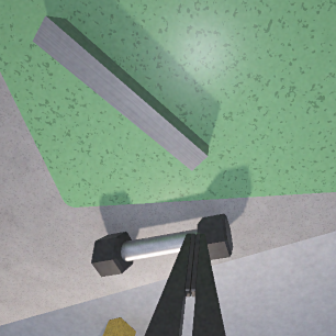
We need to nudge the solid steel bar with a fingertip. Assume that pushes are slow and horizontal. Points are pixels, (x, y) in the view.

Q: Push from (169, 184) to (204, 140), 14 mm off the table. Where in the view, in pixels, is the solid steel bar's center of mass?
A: (134, 101)

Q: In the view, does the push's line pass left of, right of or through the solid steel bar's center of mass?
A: Right of it

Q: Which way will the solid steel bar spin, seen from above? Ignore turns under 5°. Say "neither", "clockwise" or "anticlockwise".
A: anticlockwise
